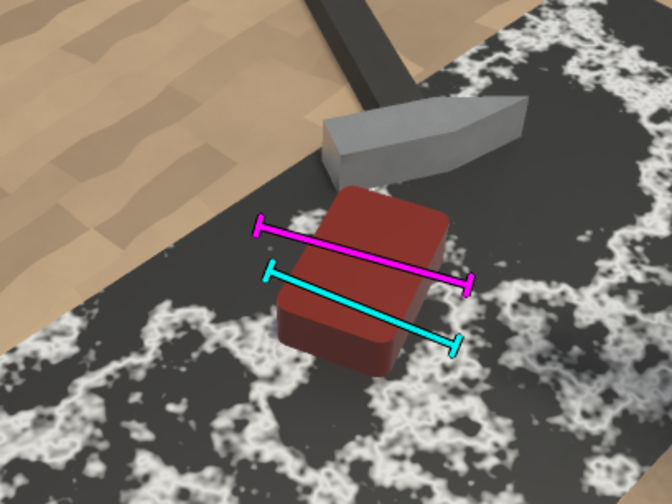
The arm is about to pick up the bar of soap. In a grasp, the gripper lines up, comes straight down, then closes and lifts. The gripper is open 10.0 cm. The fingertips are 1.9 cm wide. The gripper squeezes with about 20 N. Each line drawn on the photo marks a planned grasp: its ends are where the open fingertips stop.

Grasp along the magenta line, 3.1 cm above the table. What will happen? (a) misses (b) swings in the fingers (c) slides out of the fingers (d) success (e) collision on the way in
a
